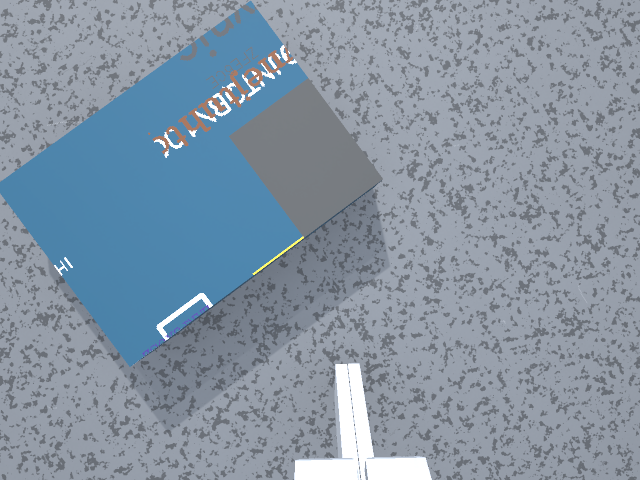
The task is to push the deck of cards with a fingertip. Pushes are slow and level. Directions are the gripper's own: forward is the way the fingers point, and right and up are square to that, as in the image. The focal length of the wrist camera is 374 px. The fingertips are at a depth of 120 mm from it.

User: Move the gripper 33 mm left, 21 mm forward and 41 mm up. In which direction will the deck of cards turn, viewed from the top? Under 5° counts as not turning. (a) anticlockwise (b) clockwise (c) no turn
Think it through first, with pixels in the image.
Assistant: The push goes from (346, 381) to (241, 239).
In the image, it goes mostly up.
The center of mass is at (200, 187). Projected to the push's height, it's at (204, 189).
The push's line passes through the center of mass.
Pushing up, through the center of mass, slides it with almost no turn.
Answer: c
